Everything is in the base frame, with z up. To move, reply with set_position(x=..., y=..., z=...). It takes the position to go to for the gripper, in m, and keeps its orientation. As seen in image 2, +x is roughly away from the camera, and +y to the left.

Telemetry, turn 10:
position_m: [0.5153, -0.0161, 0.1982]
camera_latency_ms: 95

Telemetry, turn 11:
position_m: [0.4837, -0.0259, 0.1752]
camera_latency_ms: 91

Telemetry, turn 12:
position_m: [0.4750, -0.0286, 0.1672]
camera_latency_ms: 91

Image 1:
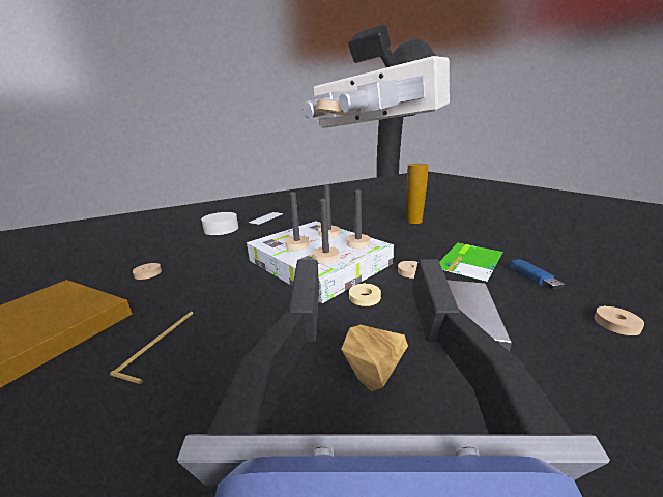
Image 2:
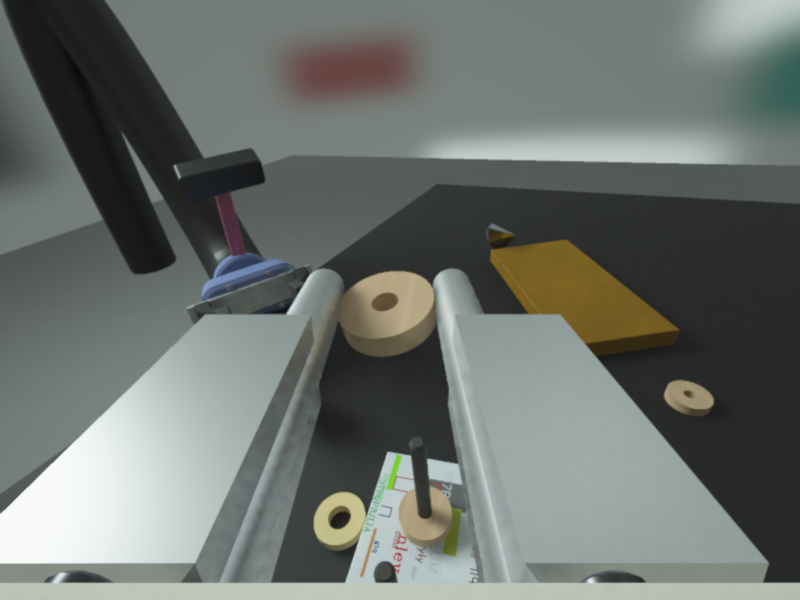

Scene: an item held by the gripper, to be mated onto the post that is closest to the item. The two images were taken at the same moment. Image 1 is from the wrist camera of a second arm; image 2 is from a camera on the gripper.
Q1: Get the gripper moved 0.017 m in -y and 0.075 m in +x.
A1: set_position(x=0.5500, y=-0.0456, z=0.1672)
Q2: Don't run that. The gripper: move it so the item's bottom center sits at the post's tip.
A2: set_position(x=0.4902, y=-0.0317, z=0.0915)
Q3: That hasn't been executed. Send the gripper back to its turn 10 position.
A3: set_position(x=0.5153, y=-0.0161, z=0.1982)
